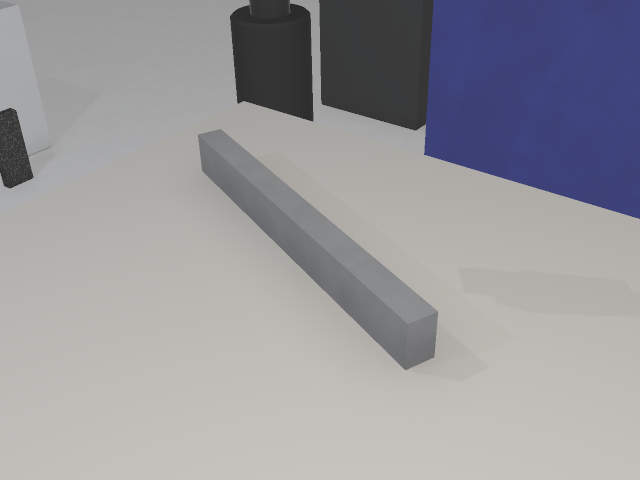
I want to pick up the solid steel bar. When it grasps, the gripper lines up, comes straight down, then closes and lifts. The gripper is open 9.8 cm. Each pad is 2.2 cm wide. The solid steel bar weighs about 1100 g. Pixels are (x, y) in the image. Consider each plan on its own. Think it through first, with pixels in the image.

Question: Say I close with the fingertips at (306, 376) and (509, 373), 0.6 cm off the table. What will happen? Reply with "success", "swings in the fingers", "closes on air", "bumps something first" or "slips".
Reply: Way in: clear.
The fingers overlap it by 2.4 cm from their tips.
They meet a corner or a slope.
That's too steep for friction to hold.
Answer: slips

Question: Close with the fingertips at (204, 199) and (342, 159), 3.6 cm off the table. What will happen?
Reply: Way in: clear.
Between the pads: nothing. They close 0.7 cm short of it.
Answer: The fingers miss it, and close on air.

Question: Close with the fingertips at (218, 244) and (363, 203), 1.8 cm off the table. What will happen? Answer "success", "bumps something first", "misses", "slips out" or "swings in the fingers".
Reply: Way in: clear.
The fingers overlap it by 1.2 cm from their tips.
Width at the pads: 1.9 cm
Once gripped, the pads press on it head-on.
Weight: about 1100 g
Center of mass: (295, 226), 0.2 cm horizontally from the middle of where it's gripped
The pads can hold that.
Answer: success

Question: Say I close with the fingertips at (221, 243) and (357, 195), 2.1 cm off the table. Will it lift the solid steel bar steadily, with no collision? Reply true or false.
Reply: Way in: clear.
The fingers overlap it by 0.9 cm from their tips.
Width at the pads: 1.8 cm
Once gripped, the pads press on it head-on.
Weight: about 1100 g
Center of mass: (295, 226), 0.0 cm horizontally from the middle of where it's gripped
The pads can hold that.
Answer: true

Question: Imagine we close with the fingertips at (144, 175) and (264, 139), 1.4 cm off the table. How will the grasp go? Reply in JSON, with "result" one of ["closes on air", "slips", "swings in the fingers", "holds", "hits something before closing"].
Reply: Way in: clear.
The fingers overlap it by 1.6 cm from their tips.
Width at the pads: 1.8 cm
Once gripped, the pads press on it head-on.
Weight: about 1100 g
Center of mass: (295, 226), 12.1 cm horizontally from the middle of where it's gripped
That's more twist than the pads can resist.
Answer: {"result": "swings in the fingers"}
